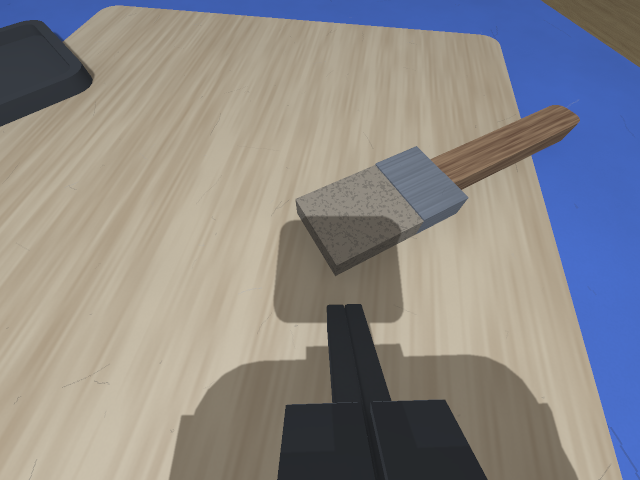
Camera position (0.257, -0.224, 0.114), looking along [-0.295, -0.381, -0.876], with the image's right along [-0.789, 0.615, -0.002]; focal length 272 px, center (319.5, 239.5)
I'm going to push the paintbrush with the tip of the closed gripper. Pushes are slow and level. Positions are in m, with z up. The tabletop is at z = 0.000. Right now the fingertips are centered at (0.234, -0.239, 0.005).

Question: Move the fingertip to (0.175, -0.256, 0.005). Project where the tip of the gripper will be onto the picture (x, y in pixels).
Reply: (414, 211)

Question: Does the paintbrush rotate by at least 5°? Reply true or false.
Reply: true
